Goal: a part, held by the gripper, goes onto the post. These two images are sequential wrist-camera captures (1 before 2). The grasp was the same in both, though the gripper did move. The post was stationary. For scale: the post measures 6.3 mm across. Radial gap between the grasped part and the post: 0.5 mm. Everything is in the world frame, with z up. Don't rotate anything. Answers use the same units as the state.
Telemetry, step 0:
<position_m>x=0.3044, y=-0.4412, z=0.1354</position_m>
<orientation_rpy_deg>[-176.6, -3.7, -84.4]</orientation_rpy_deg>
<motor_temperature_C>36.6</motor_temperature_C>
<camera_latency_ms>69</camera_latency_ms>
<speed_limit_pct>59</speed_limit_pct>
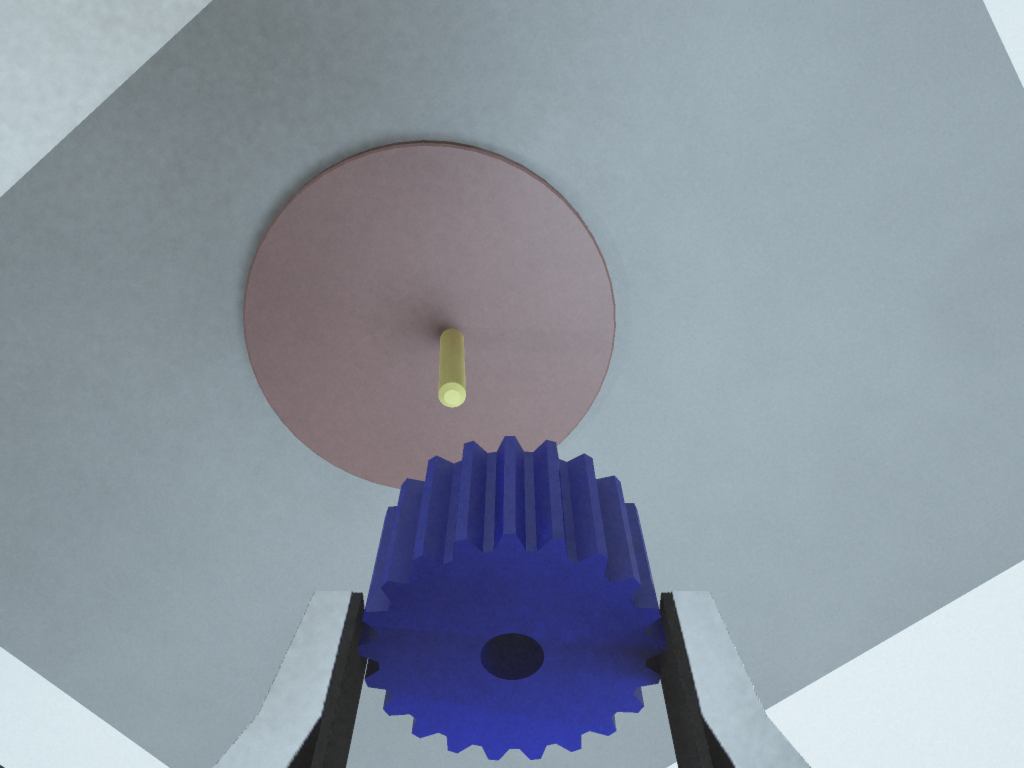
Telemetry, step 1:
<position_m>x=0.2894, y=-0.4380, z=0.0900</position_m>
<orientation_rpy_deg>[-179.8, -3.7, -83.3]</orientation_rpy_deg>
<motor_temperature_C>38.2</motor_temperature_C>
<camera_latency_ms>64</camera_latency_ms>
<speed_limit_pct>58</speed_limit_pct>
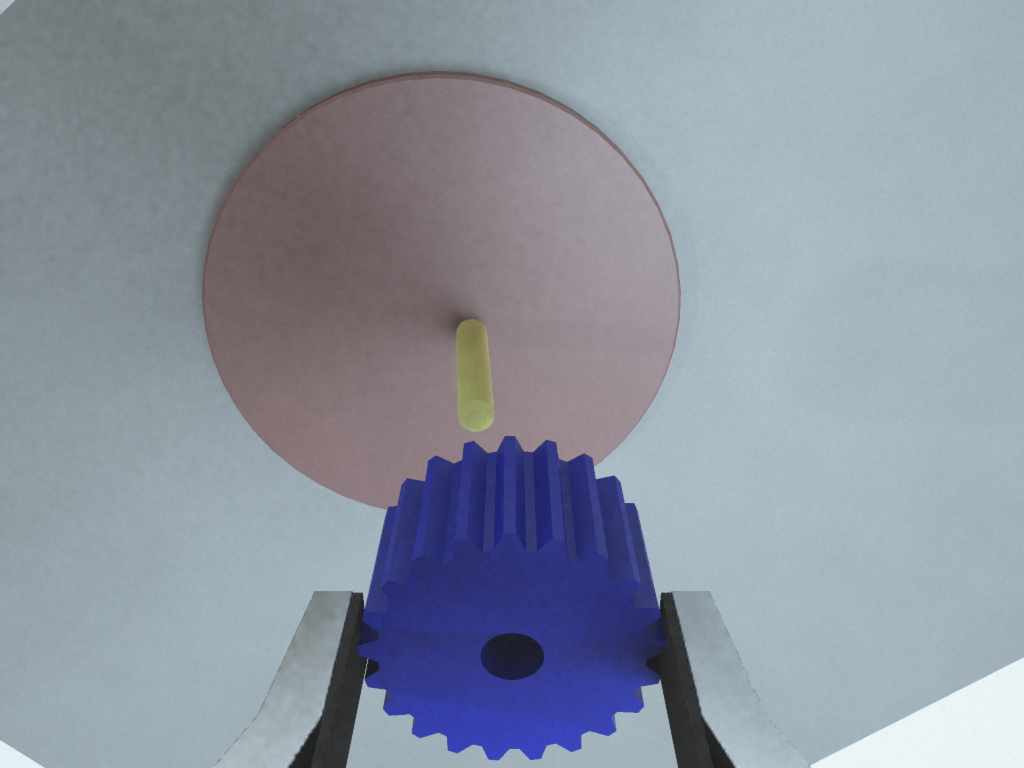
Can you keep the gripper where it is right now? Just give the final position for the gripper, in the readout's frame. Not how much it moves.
x=0.2894, y=-0.4380, z=0.0900
